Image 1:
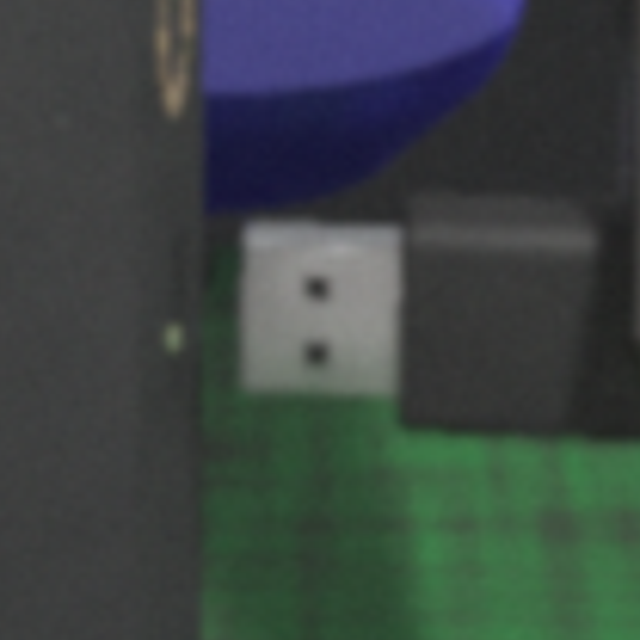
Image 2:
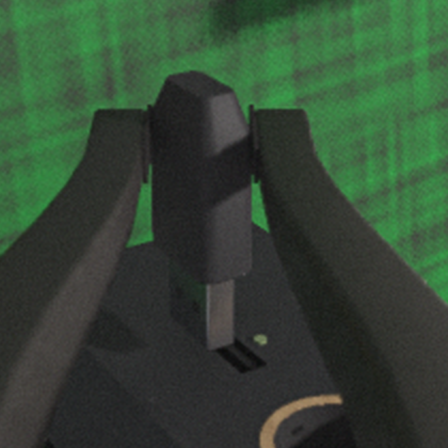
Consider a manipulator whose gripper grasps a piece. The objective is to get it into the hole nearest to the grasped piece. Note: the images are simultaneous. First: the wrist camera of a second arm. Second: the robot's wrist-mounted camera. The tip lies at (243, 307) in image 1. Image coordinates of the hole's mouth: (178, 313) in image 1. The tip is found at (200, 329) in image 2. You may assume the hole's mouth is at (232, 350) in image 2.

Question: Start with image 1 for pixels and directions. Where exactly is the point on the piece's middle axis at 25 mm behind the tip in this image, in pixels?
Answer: (575, 320)
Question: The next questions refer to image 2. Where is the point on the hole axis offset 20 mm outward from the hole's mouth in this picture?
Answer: (233, 231)
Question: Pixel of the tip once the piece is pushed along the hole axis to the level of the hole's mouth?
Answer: (200, 355)
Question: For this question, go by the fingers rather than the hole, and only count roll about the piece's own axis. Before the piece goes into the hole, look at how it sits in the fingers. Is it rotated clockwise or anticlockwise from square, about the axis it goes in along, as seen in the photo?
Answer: It's rotated anticlockwise from square.
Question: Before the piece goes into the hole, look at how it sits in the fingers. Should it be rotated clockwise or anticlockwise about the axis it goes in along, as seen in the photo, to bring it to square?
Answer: It should be rotated clockwise.
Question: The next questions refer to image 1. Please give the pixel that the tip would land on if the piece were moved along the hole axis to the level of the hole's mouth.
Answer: (185, 305)
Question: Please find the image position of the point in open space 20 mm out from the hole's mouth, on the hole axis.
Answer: (448, 322)
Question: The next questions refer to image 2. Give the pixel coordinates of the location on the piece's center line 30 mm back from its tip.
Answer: (199, 145)
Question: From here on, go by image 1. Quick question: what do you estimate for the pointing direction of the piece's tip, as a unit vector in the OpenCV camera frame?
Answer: [-1.00, -0.04, 0.06]
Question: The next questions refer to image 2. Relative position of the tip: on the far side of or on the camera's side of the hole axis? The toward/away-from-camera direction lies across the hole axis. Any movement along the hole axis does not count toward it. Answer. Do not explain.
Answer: camera's side
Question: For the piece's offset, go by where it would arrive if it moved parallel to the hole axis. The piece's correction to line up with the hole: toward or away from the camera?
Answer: Away
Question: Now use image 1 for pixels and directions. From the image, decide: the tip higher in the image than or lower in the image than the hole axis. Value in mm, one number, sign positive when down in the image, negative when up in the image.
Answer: -0.6
